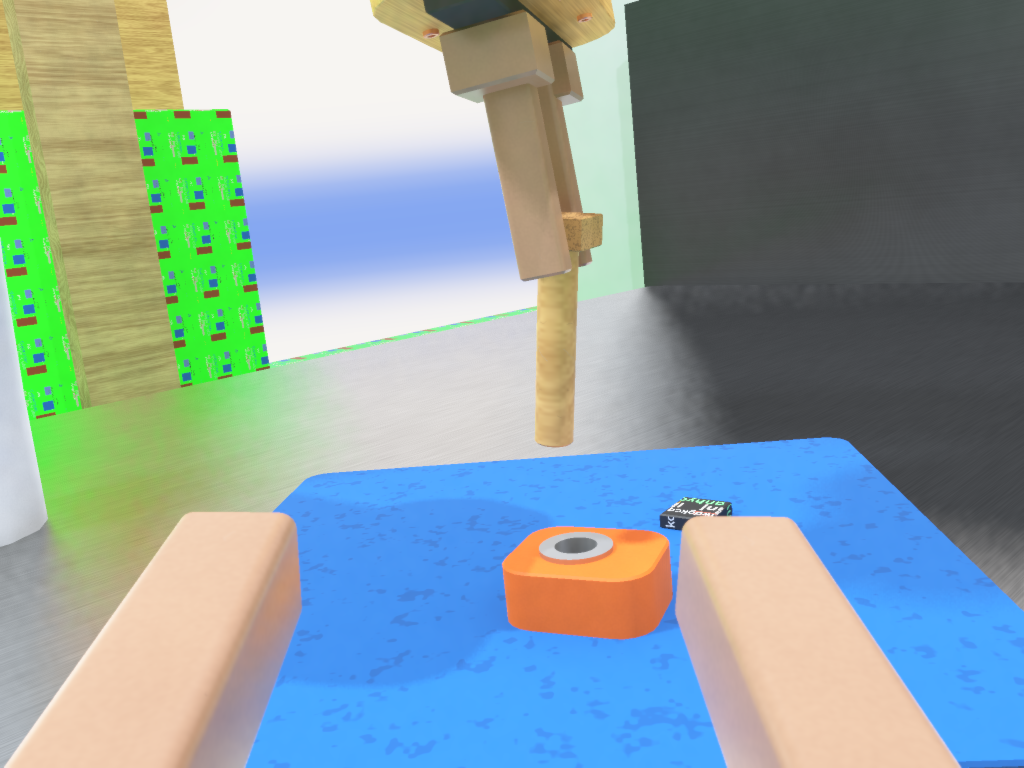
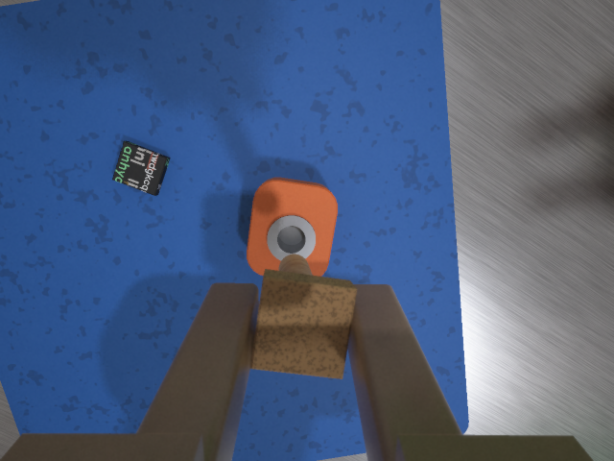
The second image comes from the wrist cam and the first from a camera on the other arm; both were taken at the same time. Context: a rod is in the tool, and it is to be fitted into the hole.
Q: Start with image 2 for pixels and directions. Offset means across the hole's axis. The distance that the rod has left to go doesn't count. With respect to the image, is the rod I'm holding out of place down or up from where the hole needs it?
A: down
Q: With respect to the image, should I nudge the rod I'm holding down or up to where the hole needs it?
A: up
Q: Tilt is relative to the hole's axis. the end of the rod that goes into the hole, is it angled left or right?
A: left
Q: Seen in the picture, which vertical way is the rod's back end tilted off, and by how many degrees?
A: Up, 6.9°
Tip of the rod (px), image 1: x=554, y=441
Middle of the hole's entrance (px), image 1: x=575, y=545
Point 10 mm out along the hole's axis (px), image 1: x=573, y=517
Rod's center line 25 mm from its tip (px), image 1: x=555, y=370
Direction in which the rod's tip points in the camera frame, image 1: [-0.01, 0.97, 0.25]
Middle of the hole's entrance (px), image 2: x=291, y=239
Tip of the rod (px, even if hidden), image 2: x=293, y=268
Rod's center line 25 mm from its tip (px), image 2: x=296, y=281
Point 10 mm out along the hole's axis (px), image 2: x=291, y=244
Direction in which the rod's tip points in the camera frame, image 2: [-0.06, -0.09, 0.99]
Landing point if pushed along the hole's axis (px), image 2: x=293, y=247
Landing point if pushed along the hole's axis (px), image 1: x=563, y=546
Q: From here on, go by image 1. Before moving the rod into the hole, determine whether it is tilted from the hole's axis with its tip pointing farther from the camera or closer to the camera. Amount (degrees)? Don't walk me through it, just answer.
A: 3.1° farther
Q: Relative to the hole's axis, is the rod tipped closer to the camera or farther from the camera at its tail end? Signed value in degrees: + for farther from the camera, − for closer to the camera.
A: -3.1
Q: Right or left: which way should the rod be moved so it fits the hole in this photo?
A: right
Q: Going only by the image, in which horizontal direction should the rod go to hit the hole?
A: Rightward
